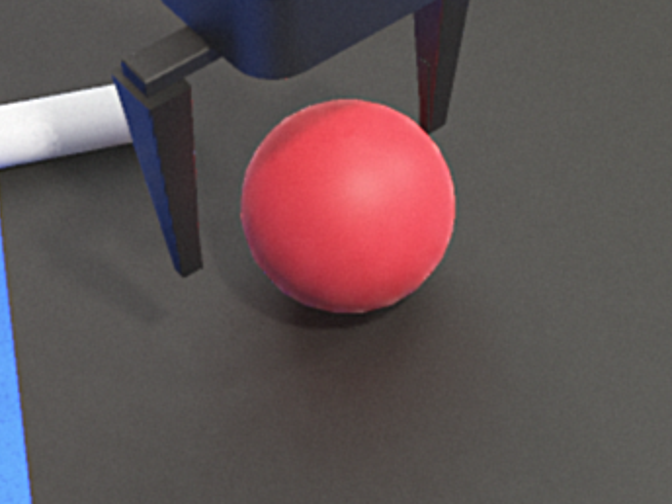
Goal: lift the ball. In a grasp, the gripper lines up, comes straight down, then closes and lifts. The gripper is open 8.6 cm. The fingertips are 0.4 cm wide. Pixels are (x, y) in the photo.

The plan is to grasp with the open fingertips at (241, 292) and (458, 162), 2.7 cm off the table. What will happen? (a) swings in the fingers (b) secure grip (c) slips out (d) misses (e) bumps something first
b
